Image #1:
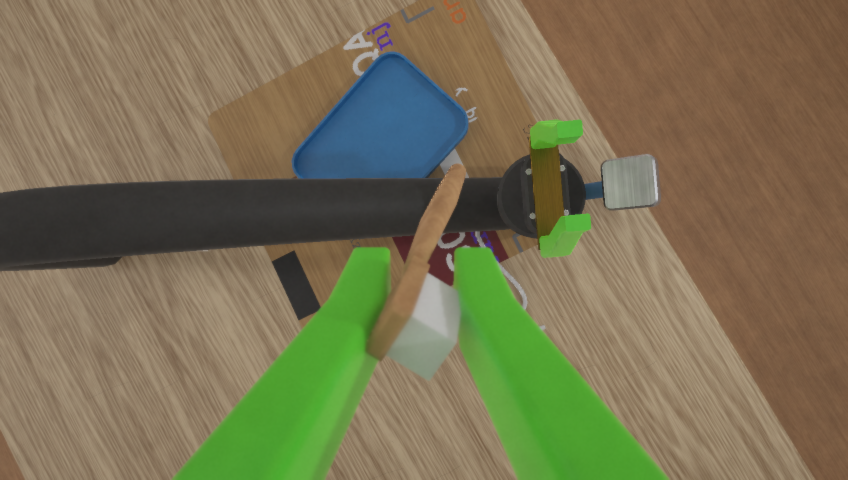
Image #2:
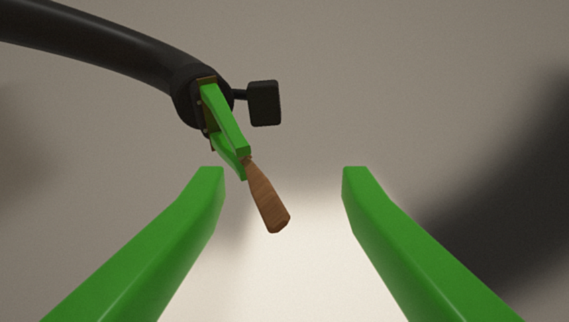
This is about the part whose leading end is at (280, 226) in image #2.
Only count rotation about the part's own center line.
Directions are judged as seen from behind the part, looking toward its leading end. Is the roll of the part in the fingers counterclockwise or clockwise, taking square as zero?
clockwise
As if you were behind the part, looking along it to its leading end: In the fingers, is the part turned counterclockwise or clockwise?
clockwise
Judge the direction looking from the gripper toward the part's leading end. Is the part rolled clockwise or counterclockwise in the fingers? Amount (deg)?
clockwise, 31°
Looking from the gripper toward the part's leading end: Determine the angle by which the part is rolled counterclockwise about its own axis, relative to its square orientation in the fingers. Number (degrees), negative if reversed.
-31
